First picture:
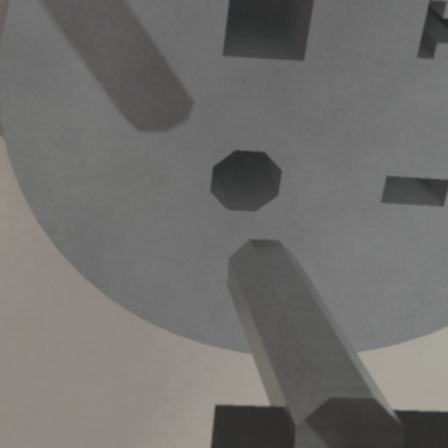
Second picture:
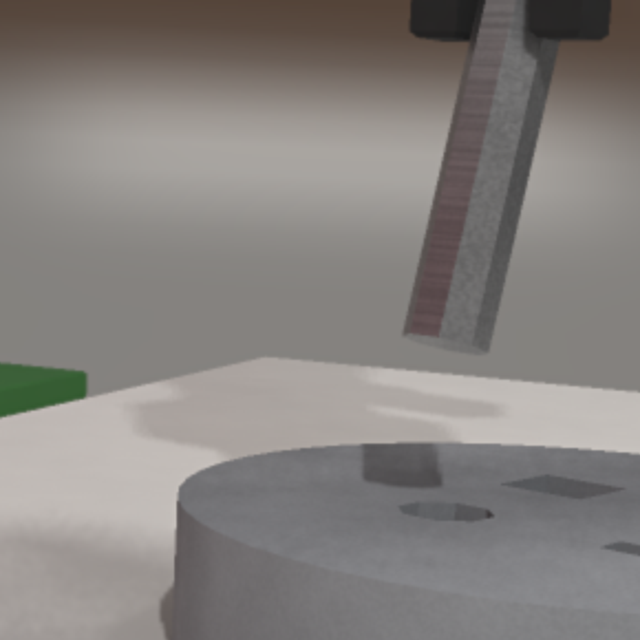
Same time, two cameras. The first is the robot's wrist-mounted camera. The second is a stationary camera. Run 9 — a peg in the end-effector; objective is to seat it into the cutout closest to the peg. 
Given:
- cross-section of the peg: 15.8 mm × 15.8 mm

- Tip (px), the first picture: (262, 272)
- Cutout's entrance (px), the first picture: (245, 181)
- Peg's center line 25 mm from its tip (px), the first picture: (285, 319)
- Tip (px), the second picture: (444, 344)
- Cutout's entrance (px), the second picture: (445, 511)
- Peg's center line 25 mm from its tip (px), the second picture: (474, 217)
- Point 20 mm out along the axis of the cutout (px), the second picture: (453, 411)
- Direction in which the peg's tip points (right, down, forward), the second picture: [-0.22, 0.97, 0.00]
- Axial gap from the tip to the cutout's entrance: 33.2 mm
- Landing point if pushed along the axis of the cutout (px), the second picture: (432, 514)
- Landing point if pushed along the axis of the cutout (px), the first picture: (243, 196)

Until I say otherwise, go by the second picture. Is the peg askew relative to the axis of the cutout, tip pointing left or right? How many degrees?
Left, 9 degrees

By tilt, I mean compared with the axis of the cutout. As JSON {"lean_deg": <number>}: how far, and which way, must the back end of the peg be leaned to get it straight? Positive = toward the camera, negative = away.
{"lean_deg": 13}

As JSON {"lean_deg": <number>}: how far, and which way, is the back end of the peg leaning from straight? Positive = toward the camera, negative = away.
{"lean_deg": -13}

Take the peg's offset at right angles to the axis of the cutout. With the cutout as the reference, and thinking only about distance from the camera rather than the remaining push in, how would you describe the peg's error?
Closer to the camera than the target

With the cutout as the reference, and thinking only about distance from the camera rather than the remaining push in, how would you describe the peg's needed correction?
Further from the camera

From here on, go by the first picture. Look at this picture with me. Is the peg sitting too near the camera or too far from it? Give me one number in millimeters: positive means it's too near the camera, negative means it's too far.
-4.2 mm

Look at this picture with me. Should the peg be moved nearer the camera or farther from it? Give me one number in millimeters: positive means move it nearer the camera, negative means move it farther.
+4.2 mm
